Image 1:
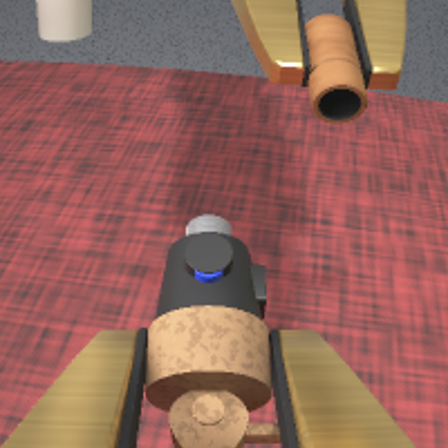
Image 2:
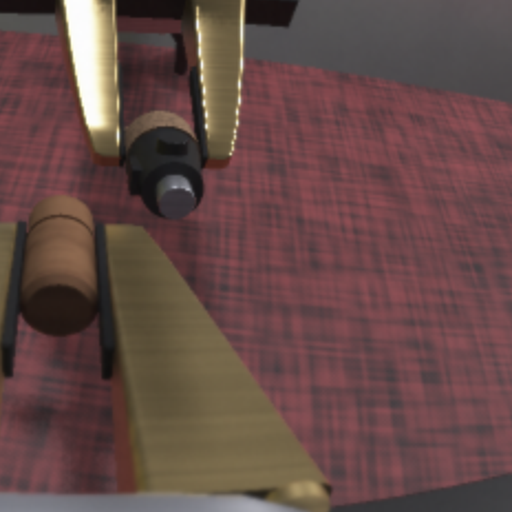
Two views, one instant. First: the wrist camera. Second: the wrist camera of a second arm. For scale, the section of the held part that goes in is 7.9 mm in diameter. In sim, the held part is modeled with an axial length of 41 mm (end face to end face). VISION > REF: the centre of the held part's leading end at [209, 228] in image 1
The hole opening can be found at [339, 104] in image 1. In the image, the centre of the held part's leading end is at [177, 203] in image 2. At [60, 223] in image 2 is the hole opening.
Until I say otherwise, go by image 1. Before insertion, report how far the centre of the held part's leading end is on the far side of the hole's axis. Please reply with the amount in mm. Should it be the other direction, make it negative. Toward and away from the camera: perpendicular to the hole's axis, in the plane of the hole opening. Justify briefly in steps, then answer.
Image 1: leading end at [209, 228], hole at [339, 104]
Image 2: leading end at [177, 203], hole at [60, 223]
Let g be the gap along the axis, d the offset away from image 1's camera, and s the offset to the right in image 1
s ≈ -25.2 mm
In image 1 it looks 16.9 mm out along the axis: 0.68 g + 0.72 d + 0.11 s = 16.9
In image 2 it looks 4.5 mm out along the axis: 0.49 g - 0.86 d + 0.12 s = 4.5
Solving: g = 23.8 mm, d = 4.8 mm
Answer: +4.8
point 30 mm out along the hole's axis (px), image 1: [361, 230]
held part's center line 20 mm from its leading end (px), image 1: [208, 330]
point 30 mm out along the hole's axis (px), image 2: [62, 151]
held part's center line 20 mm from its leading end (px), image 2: [164, 164]
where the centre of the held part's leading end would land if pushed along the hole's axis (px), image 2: [197, 266]
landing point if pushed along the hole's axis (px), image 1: [210, 132]

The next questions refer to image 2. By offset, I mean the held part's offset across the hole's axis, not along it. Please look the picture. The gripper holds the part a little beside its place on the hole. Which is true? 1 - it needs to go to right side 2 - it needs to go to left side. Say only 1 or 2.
2

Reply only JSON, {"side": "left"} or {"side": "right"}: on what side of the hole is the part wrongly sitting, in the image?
{"side": "right"}
